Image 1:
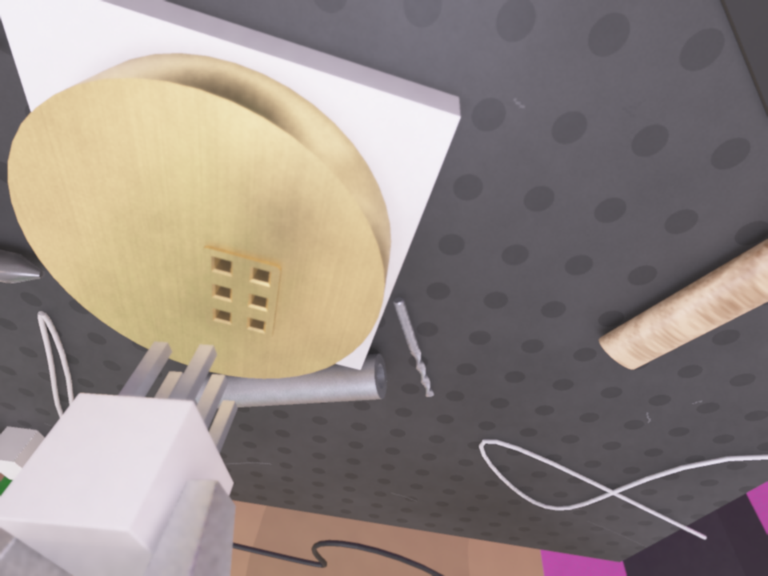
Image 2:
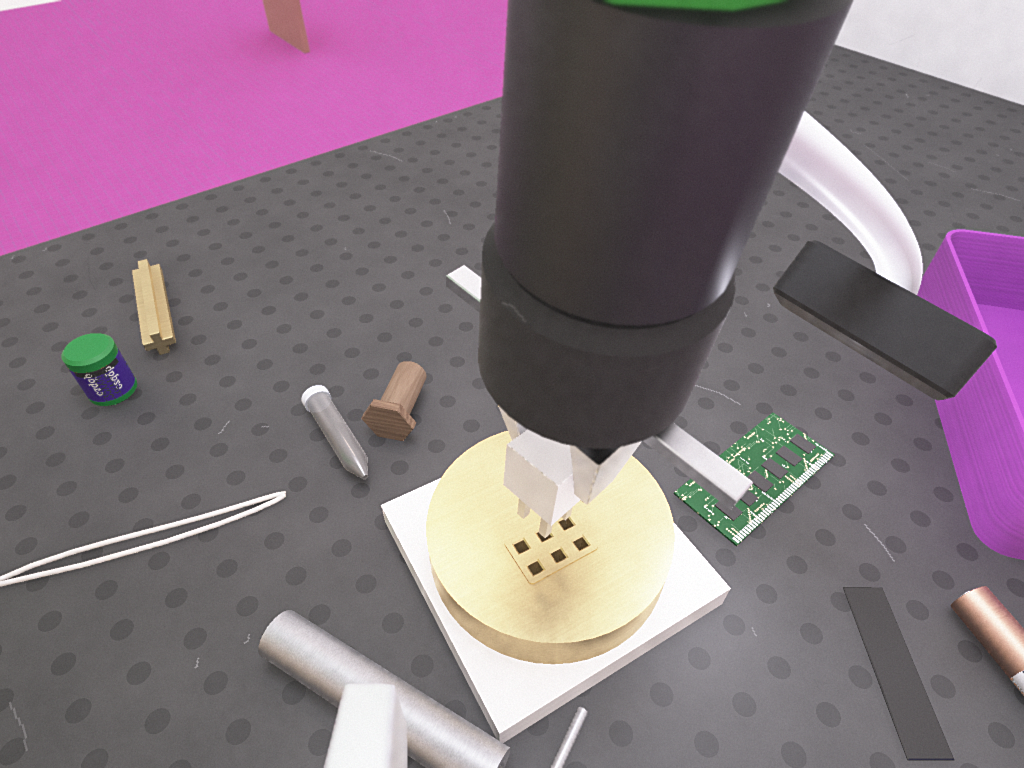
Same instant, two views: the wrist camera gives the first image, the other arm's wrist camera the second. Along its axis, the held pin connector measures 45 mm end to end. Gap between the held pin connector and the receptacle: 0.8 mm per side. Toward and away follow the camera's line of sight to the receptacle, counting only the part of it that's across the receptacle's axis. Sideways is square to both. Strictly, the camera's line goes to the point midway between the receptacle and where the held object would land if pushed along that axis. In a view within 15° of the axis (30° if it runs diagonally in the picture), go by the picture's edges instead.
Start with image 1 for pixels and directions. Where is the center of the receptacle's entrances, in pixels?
(240, 297)
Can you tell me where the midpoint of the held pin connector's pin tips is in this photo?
(199, 377)
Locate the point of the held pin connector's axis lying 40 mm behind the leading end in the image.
(117, 536)
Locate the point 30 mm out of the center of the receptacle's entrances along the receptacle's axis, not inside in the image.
(201, 372)
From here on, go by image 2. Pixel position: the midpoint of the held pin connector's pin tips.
(553, 505)
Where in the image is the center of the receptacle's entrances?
(551, 544)
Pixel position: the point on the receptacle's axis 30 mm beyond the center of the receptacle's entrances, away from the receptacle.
(555, 507)
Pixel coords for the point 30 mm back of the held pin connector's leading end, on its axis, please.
(562, 461)
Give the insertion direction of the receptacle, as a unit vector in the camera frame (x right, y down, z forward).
[-0.01, 0.69, 0.72]
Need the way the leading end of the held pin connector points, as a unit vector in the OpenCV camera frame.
[-0.06, 0.70, 0.71]
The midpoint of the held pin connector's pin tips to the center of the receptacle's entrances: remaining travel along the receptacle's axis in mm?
31 mm
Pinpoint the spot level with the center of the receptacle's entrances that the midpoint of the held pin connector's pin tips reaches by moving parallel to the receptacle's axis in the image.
(549, 544)
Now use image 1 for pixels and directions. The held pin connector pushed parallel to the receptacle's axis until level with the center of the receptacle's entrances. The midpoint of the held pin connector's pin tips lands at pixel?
(239, 299)
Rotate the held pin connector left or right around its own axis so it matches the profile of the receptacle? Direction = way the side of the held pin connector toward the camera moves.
right
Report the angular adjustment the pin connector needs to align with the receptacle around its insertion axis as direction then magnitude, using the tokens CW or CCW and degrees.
CW 15
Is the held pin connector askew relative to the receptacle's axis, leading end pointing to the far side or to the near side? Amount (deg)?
far side, 3 degrees
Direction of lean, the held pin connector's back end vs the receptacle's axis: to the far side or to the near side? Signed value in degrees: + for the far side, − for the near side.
-3
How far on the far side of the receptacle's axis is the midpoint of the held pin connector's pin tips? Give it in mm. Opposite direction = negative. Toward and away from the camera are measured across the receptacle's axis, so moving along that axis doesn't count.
1
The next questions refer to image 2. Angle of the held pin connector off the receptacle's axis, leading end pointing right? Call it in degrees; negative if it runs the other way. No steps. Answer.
-3
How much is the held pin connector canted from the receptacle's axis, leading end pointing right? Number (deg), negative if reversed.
-3
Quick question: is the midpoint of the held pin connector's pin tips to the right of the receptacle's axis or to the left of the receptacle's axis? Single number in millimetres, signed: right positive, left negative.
-1
